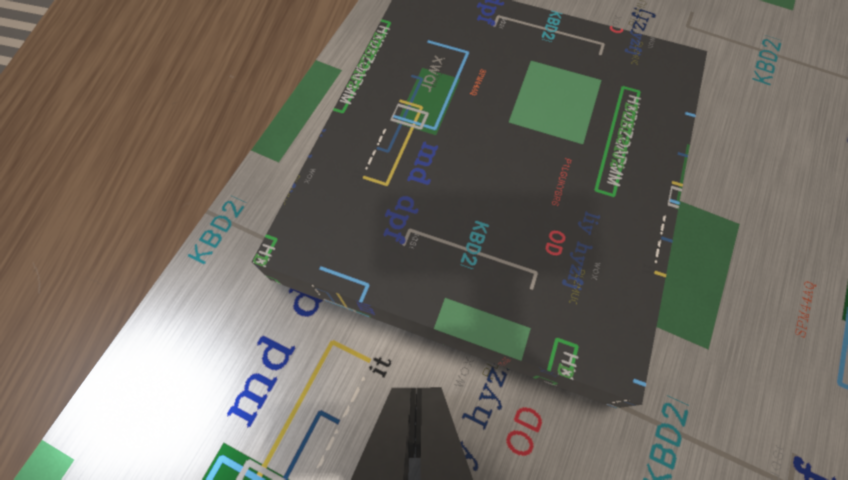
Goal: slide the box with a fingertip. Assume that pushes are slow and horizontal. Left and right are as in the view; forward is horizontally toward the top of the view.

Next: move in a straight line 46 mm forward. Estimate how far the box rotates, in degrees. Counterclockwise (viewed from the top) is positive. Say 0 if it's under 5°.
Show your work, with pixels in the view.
The push goes from [416, 393] to [417, 260].
In the view, it goes mostly up.
The center of mass is at [497, 161]. Projected to the push's height, it's at [498, 157].
The push's line passes left of the center of mass.
Pushing up, left of the center of mass, turns it clockwise.
Answer: -6

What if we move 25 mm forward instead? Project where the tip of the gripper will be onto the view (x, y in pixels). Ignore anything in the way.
[417, 319]

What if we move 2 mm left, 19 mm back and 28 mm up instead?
[406, 460]

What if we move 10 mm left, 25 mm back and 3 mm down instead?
[384, 477]
